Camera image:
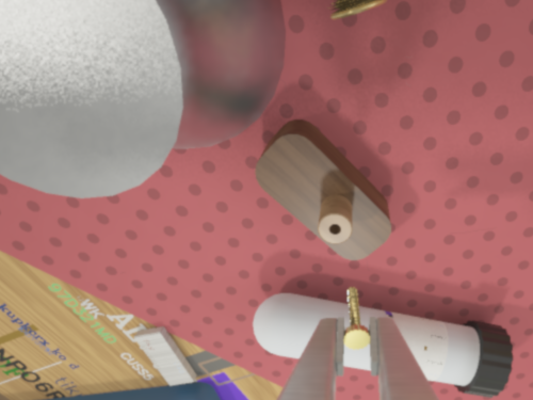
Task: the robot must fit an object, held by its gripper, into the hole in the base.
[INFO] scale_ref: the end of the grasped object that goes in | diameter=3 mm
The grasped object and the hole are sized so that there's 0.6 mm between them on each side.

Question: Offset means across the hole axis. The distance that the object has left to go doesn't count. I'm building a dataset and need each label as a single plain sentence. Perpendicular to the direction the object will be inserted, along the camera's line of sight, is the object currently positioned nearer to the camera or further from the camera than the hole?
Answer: It is positioned further from the camera.

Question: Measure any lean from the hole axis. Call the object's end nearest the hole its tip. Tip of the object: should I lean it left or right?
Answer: Right.

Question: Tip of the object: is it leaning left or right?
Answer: Left.

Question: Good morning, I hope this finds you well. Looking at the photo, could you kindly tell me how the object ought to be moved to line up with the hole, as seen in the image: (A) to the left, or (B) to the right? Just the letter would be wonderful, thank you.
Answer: A
